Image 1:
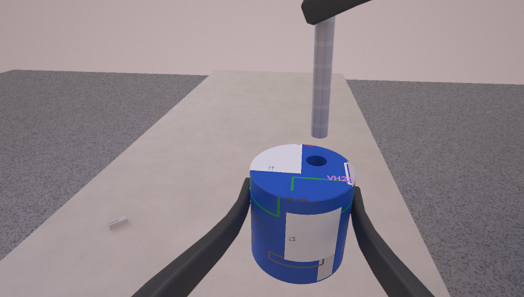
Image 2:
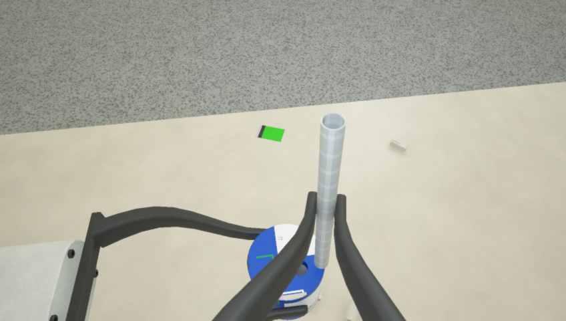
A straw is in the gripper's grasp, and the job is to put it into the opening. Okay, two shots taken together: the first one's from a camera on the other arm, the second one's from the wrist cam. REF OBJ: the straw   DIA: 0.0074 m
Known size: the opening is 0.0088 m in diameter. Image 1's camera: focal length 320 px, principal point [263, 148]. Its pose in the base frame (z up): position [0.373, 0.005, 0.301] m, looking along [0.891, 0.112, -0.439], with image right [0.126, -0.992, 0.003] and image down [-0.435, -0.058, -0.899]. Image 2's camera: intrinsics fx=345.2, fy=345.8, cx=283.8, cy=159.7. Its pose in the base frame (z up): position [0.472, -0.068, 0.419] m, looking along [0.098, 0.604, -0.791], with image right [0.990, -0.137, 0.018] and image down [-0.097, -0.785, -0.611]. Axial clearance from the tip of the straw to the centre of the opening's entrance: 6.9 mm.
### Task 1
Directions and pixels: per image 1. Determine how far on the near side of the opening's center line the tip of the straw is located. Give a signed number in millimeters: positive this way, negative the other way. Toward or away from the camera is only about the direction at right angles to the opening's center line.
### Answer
-11.1

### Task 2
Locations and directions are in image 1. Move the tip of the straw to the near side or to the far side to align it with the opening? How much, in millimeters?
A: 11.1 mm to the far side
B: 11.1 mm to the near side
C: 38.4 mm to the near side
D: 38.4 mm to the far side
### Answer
B

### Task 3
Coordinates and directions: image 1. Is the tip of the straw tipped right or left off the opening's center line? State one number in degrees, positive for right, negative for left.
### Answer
2

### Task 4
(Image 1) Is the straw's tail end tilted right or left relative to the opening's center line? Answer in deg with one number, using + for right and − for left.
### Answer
-2
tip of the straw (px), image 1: [319, 134]
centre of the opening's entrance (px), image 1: [316, 160]
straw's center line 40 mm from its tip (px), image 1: [324, 40]
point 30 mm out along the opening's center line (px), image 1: [322, 92]
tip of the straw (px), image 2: [321, 261]
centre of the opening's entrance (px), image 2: [299, 268]
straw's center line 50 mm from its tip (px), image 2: [325, 212]
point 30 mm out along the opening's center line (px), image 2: [300, 245]
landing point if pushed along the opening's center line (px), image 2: [320, 266]
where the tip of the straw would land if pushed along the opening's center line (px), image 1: [317, 148]
